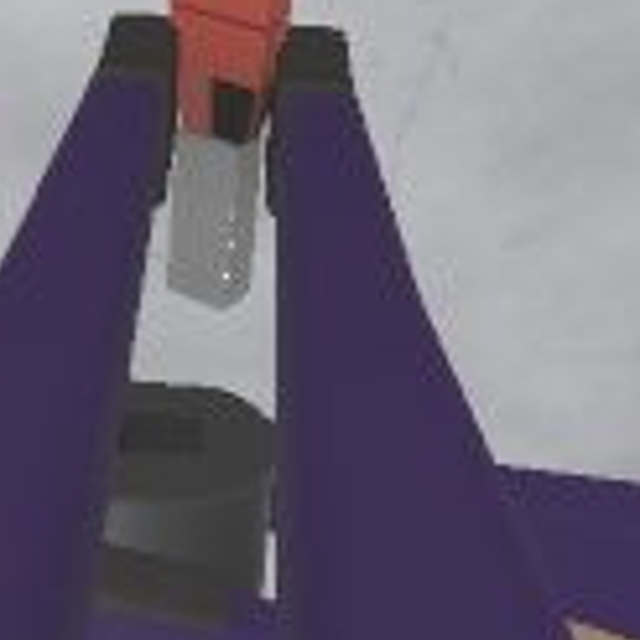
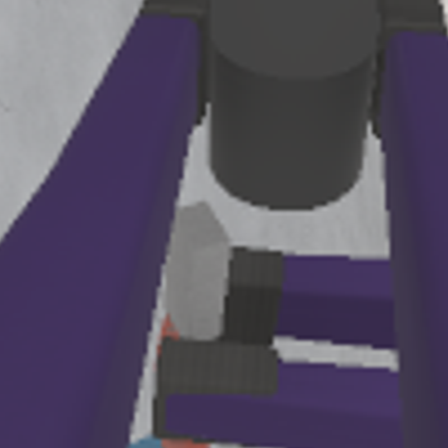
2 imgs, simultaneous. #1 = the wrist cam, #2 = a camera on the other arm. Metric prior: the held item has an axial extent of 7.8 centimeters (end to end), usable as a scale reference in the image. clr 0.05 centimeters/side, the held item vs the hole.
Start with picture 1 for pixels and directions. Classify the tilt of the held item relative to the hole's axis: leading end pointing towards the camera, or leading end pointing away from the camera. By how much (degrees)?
towards, 4 degrees

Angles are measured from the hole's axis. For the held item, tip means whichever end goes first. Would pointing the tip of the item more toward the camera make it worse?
Yes
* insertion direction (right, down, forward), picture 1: [-0.05, 0.89, 0.46]
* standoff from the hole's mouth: 12 mm

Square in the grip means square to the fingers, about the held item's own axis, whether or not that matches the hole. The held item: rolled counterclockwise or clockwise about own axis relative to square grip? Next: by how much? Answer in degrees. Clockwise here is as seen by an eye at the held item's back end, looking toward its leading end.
clockwise, 31 degrees
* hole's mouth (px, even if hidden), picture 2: (281, 138)

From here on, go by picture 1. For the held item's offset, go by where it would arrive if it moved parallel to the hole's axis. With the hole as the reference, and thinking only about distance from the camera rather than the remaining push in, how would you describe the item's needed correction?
Closer to the camera

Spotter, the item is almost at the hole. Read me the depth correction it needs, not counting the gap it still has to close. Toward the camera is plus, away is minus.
+9 mm

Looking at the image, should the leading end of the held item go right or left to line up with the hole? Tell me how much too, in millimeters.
left, 5 mm

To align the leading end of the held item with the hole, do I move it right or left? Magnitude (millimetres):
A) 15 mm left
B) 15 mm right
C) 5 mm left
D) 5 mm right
C
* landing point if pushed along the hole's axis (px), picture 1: (204, 377)
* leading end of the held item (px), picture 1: (208, 291)

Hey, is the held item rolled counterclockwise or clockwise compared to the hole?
clockwise

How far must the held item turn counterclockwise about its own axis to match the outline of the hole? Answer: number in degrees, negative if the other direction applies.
31
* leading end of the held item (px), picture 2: (200, 225)
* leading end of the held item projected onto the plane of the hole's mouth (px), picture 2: (200, 158)
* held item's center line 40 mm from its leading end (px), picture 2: (183, 409)
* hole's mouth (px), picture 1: (159, 432)
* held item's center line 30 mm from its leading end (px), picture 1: (227, 30)
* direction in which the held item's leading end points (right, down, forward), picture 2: [0.13, -0.75, -0.65]
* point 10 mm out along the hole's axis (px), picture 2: (278, 194)
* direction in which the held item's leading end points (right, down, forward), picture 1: [-0.08, 0.91, 0.40]

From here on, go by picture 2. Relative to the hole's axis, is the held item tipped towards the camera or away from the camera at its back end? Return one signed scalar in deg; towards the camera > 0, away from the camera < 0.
1
